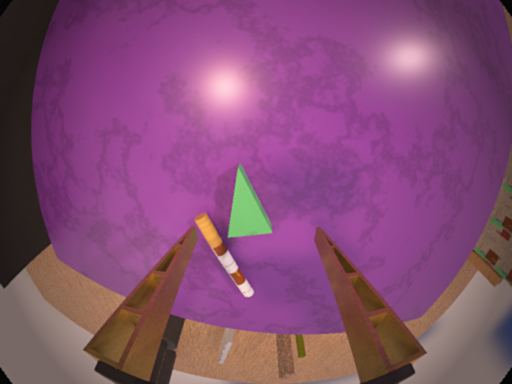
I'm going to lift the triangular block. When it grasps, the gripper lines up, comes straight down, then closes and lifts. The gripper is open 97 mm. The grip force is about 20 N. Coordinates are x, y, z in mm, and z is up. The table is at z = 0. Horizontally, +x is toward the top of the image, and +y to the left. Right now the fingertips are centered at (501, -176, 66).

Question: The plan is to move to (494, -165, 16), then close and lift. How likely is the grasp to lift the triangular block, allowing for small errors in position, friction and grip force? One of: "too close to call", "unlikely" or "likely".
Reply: likely
